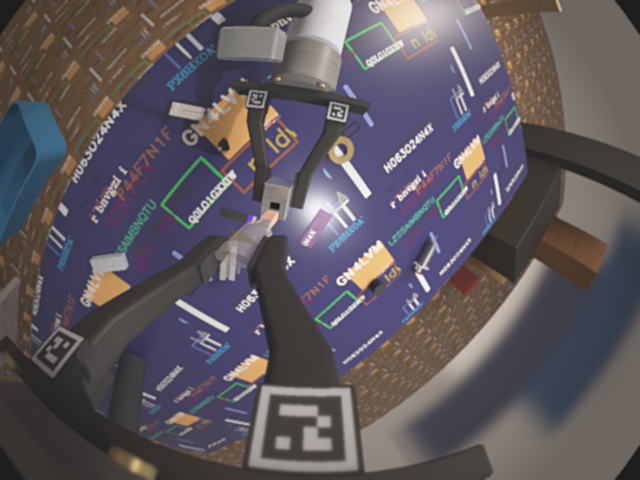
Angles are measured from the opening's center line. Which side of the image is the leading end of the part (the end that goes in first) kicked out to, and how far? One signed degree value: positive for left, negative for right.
-4°
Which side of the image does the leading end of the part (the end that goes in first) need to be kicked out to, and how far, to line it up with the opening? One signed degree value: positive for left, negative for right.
4°
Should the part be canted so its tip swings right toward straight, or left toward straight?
Left
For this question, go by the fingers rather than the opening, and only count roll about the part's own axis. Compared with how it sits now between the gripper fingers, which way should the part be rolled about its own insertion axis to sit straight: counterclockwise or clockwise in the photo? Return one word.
counterclockwise
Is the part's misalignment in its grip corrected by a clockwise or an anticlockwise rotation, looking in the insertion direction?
Anticlockwise
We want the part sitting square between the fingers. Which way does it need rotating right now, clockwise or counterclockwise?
It needs rotating counterclockwise, by 12°.
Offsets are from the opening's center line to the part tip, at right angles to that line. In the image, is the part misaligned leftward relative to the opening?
No
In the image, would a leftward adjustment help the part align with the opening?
Yes
